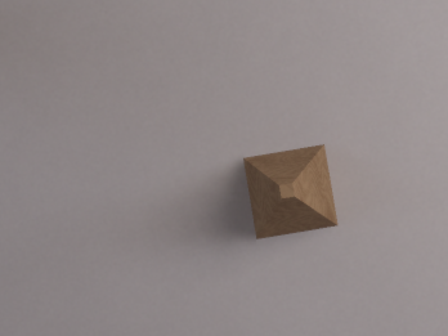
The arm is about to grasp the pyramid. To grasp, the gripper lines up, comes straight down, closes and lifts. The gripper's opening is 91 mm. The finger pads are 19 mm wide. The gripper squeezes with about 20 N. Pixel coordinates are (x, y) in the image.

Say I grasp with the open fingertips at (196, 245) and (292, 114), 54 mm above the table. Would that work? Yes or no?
No
